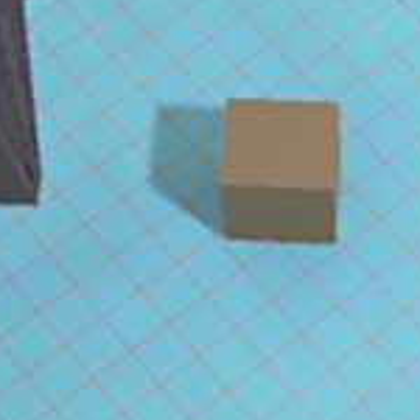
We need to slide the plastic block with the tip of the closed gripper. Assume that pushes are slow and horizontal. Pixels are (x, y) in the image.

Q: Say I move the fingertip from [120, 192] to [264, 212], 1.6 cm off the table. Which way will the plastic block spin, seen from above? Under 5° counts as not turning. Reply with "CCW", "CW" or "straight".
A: CCW
